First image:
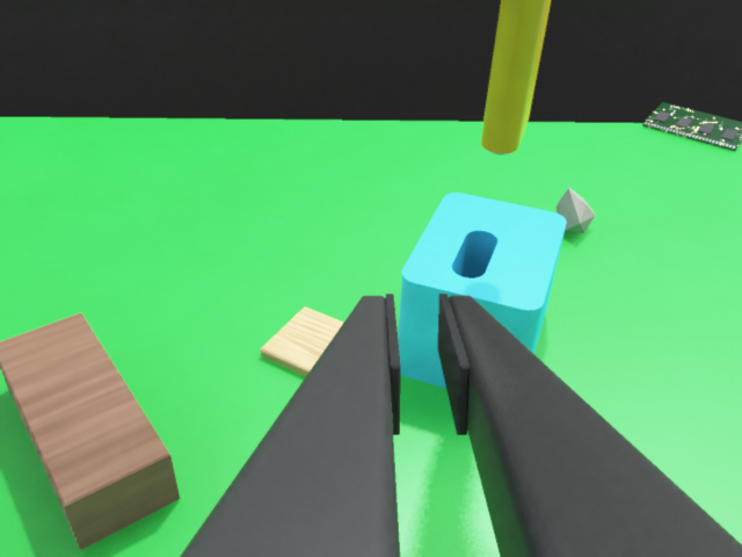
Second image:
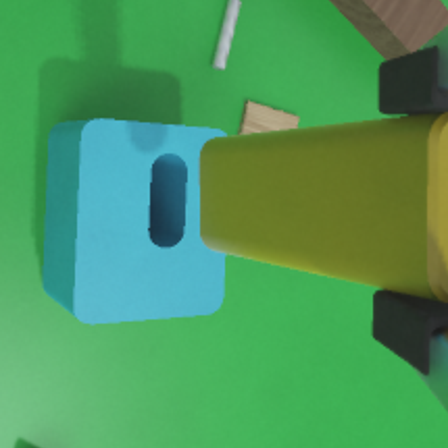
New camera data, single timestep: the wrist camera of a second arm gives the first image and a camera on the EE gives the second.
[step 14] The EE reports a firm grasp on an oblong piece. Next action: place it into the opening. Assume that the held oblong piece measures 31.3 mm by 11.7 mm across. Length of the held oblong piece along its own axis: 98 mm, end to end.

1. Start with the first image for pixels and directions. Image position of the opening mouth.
(475, 253)
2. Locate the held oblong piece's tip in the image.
(504, 133)
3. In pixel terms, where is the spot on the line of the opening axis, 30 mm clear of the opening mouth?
(485, 181)
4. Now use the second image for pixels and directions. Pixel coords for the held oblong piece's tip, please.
(218, 194)
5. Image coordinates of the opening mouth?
(168, 200)
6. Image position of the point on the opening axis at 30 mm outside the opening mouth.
(203, 207)
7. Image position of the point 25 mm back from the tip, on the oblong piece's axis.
(259, 196)
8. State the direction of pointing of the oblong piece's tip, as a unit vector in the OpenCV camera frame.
[-0.59, -0.02, 0.80]
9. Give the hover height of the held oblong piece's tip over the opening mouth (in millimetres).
51.0
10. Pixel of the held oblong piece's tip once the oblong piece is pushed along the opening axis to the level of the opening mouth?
(155, 185)
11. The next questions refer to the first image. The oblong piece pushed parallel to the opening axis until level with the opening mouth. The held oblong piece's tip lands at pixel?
(484, 263)
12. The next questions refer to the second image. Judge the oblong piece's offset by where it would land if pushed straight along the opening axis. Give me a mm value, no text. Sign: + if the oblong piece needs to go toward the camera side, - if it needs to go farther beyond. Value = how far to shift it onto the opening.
-5.3
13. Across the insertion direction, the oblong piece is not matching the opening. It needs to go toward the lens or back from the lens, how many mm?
Back from the lens, 5.3 mm.
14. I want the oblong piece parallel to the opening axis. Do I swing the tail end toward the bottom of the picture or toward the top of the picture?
Down
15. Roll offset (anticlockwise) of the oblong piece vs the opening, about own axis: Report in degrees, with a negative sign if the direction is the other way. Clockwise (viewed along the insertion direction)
+2
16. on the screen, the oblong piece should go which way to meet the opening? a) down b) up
a
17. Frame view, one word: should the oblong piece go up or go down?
down
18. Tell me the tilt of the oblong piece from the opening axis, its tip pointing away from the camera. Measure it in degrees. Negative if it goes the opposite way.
+1
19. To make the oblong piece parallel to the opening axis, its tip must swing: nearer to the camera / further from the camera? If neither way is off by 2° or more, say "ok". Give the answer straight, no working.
ok
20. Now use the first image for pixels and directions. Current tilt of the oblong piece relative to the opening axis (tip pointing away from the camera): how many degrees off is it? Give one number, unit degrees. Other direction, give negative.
+2
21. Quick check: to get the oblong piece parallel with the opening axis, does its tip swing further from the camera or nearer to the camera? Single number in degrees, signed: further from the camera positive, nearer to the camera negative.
-2
